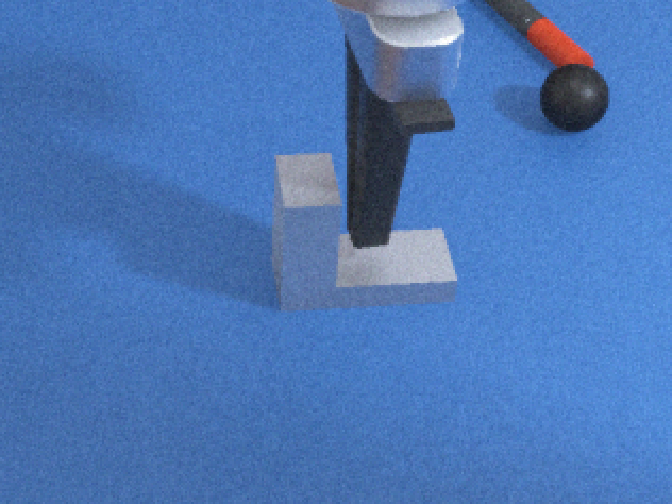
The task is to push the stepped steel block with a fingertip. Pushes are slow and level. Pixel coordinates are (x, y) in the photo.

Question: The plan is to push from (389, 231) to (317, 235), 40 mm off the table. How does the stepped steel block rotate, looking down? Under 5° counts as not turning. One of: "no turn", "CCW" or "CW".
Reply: CW
